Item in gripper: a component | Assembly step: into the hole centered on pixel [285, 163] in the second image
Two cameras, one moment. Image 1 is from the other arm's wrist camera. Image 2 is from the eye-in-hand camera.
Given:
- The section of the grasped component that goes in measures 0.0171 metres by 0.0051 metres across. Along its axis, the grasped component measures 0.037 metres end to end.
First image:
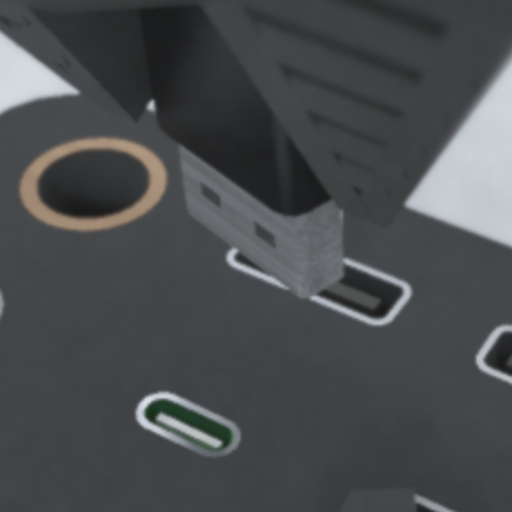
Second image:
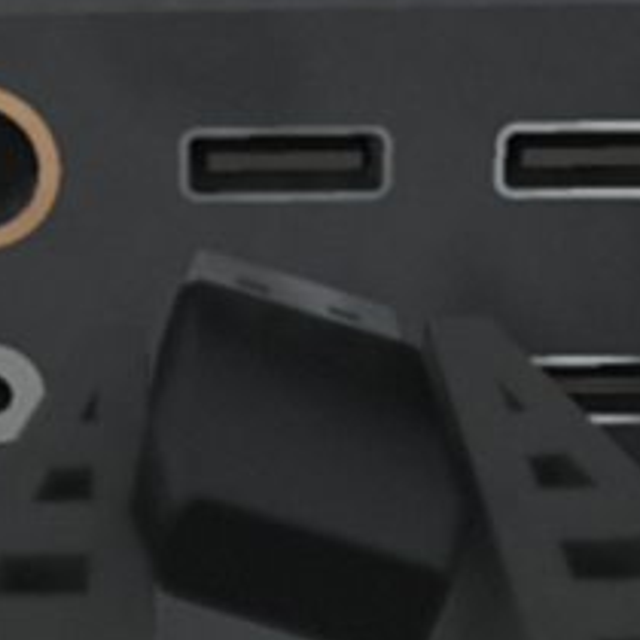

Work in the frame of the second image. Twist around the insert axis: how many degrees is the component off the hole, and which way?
18.3°, clockwise
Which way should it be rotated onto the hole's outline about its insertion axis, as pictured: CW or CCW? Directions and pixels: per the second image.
CCW
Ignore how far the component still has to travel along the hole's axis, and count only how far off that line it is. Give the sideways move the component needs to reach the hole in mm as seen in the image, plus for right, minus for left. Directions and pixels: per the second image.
+2.0 mm
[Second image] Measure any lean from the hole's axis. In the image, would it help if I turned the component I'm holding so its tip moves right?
No
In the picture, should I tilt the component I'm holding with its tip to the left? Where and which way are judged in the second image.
Yes
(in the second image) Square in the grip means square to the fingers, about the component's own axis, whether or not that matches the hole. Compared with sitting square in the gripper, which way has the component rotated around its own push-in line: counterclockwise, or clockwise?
It has rotated clockwise, by 18.3 degrees.
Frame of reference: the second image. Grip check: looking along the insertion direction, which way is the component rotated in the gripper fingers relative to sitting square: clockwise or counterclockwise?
Clockwise
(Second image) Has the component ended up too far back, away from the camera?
Yes
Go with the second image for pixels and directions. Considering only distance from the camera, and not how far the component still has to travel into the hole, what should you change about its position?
Move it closer to the camera
